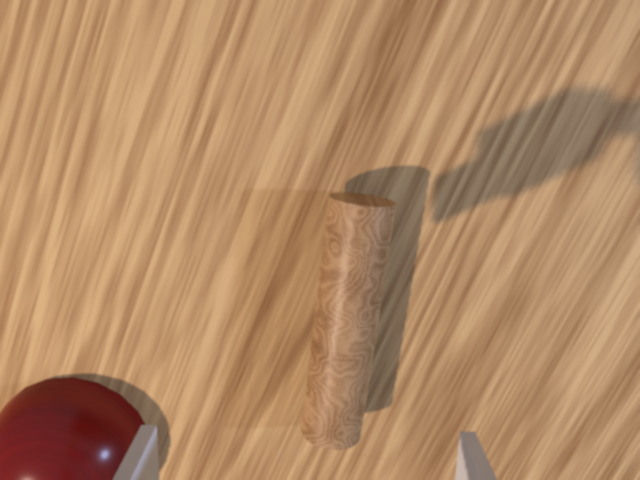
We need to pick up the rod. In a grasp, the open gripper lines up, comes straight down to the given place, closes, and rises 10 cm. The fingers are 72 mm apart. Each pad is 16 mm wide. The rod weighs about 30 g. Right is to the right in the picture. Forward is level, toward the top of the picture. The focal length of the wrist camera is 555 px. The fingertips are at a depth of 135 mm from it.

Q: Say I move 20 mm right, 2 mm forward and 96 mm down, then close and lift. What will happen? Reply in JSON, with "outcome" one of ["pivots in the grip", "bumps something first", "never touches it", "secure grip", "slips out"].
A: {"outcome": "secure grip"}

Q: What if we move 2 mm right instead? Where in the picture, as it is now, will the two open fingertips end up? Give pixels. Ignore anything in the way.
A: [166, 452] and [463, 458]

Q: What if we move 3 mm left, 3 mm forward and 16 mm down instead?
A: [164, 403] and [432, 408]

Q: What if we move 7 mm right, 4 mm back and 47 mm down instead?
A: [221, 372] and [441, 377]

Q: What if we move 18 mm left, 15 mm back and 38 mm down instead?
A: [138, 418] and [367, 423]

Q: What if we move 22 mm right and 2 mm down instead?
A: [252, 447] and [544, 452]

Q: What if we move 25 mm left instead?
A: [54, 452] and [352, 458]
